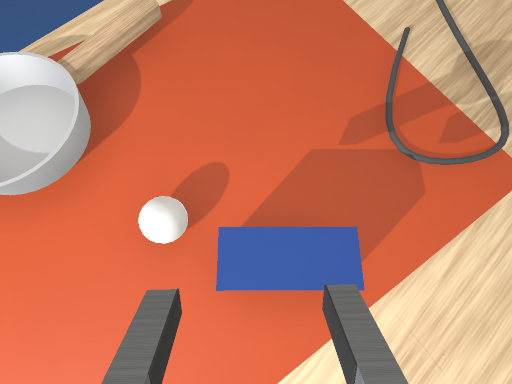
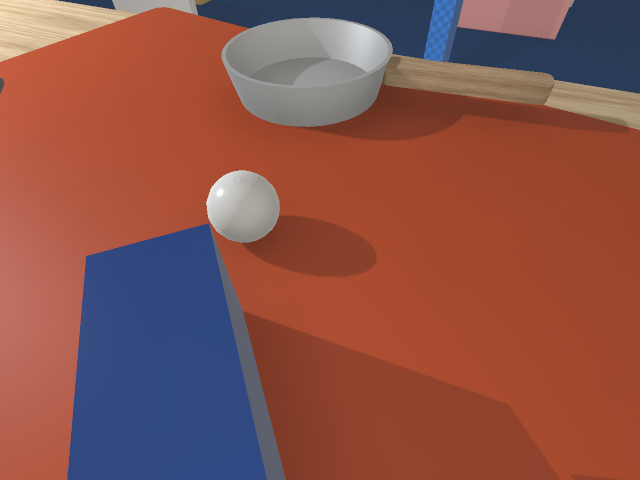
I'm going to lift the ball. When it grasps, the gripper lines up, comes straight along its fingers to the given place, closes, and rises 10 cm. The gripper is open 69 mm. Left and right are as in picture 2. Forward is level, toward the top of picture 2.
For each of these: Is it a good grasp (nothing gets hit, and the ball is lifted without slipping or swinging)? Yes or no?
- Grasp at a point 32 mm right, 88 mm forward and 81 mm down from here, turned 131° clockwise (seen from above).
Yes
